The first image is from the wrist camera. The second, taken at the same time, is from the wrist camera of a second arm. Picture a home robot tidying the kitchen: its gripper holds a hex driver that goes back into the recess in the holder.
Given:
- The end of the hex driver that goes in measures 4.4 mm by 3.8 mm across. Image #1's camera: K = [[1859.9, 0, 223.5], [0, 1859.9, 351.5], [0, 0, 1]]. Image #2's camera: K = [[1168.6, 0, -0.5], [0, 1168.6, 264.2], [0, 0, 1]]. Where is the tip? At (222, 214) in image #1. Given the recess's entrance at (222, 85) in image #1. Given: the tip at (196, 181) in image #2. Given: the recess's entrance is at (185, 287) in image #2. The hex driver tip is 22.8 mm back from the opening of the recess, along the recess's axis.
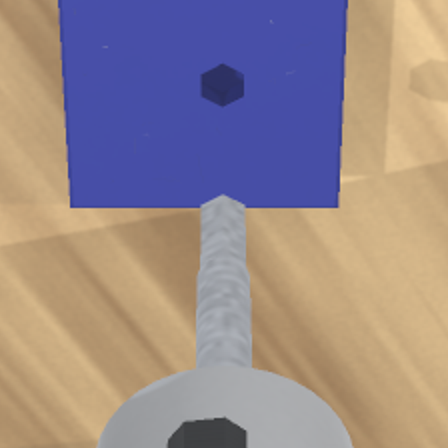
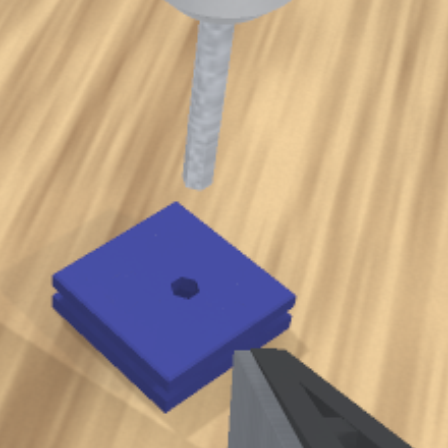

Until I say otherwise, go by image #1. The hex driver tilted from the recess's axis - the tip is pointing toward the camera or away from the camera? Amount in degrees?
0 degrees

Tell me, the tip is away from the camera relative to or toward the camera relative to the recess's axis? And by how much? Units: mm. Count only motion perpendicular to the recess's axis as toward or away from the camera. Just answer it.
away, 0.2 mm

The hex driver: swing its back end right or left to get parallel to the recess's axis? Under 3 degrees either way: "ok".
ok
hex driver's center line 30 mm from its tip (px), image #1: (224, 431)
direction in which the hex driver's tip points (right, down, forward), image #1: [0.00, -0.59, 0.80]
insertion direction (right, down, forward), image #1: [0.00, -0.60, 0.80]
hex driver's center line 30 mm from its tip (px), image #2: (219, 3)
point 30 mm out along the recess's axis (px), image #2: (202, 142)
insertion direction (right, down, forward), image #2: [0.04, 0.68, 0.73]
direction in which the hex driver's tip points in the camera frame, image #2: [0.03, 0.68, 0.73]
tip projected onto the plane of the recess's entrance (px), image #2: (184, 288)
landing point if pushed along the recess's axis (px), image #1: (222, 86)

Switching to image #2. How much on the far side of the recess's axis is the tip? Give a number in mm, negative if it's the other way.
-0.1

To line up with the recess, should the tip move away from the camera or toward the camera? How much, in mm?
away, 0.1 mm
